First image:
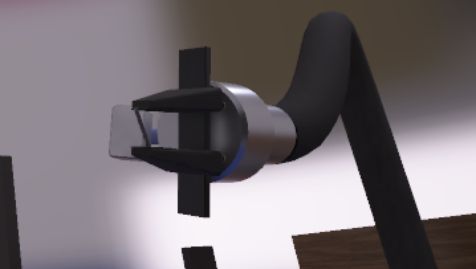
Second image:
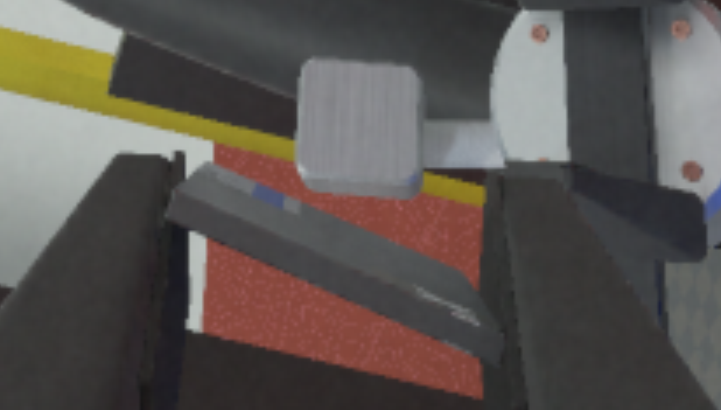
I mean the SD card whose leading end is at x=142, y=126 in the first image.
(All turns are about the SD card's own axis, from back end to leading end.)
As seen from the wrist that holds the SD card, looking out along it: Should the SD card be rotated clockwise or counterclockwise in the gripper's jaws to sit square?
counterclockwise
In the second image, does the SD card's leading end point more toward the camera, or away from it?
away
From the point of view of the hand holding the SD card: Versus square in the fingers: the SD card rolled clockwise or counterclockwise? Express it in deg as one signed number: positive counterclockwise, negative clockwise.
-19.0
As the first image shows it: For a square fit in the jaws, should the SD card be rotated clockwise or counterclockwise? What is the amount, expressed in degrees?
clockwise, 19.0 deg
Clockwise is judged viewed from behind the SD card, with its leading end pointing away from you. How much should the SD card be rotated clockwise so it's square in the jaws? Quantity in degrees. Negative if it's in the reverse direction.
-19.0
